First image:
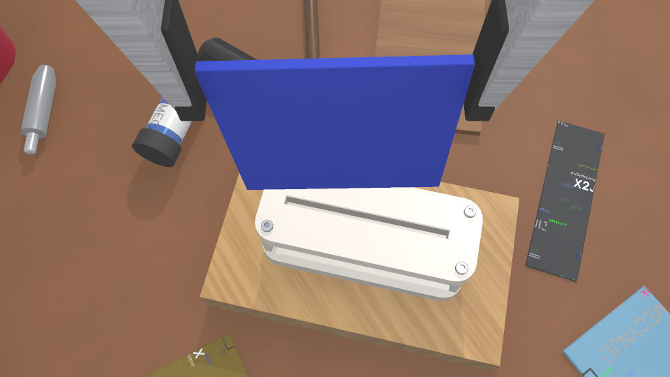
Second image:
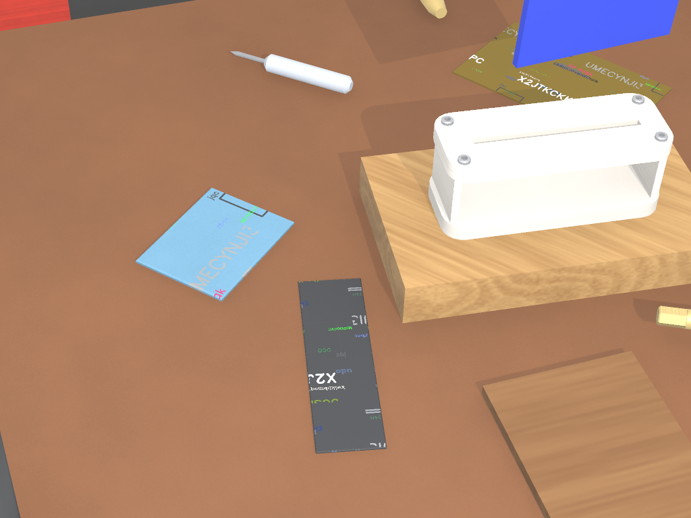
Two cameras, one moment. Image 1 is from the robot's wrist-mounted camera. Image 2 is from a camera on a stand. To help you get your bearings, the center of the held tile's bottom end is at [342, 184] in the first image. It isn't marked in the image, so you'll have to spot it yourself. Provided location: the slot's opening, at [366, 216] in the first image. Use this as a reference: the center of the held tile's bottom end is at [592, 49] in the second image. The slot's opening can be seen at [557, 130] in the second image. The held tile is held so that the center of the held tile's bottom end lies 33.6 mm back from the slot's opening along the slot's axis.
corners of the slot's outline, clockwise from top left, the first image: [286, 195], [449, 230], [447, 238], [284, 203]
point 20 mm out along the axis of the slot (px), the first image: [368, 197]
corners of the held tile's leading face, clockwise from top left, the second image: [512, 64], [664, 30], [669, 34], [516, 68]
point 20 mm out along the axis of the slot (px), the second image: [565, 87]
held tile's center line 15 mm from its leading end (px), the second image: [600, 13]
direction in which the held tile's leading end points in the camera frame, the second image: [-0.06, 0.73, 0.68]
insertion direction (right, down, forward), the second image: [-0.02, 0.72, 0.69]
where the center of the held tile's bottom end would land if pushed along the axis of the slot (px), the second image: [578, 123]
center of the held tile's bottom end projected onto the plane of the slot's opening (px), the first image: [341, 218]

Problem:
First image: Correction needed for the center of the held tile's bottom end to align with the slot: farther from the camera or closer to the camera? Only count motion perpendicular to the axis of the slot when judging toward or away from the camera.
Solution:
farther

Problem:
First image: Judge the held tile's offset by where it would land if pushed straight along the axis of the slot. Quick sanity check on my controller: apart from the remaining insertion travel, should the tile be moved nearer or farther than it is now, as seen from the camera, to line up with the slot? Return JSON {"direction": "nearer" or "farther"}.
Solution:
{"direction": "farther"}

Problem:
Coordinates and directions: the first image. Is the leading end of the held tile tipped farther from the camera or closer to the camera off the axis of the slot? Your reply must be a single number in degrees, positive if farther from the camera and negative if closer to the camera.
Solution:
0

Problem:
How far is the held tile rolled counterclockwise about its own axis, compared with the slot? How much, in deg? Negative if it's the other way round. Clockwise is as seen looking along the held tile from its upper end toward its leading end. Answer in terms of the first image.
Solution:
13

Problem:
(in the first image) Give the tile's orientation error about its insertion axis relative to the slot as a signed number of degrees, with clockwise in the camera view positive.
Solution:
-13°

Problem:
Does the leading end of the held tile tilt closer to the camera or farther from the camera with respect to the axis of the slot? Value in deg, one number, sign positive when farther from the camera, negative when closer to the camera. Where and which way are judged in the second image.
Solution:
-1

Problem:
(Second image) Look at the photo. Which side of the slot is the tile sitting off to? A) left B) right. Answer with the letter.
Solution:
B
